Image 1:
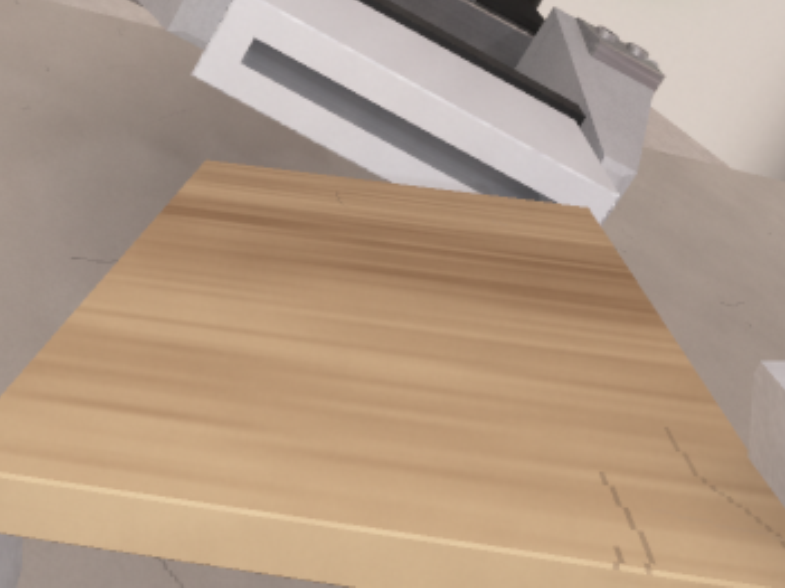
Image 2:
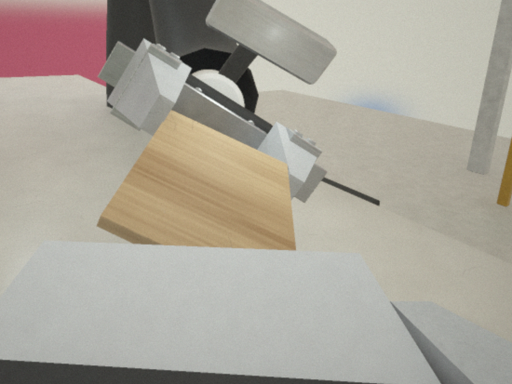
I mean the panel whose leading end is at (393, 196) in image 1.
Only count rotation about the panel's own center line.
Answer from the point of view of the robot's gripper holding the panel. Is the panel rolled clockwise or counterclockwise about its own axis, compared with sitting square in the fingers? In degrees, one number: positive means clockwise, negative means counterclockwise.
8
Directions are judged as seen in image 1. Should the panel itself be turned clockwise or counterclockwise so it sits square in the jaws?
counterclockwise
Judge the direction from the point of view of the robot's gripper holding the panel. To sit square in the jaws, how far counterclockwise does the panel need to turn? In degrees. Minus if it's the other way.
8
